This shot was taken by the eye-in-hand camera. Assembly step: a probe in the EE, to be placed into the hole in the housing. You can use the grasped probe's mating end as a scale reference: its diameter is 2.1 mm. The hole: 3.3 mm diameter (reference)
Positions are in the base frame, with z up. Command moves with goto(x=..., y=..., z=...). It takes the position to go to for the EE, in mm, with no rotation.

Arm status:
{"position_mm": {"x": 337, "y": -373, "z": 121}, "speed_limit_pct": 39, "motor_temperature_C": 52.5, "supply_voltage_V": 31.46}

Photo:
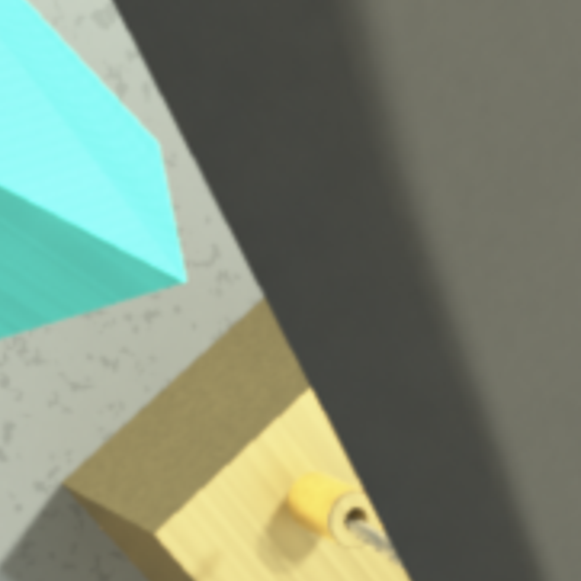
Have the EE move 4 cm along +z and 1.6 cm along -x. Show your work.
Now at {"x": 337, "y": -373, "z": 121}
Move by {"x": -16, "y": 0, "z": 40}
x: 337 - 16 = 321
y: -373 + 0 = -373
z: 121 + 40 = 161
So: goto(x=321, y=-373, z=161)
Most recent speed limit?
39%
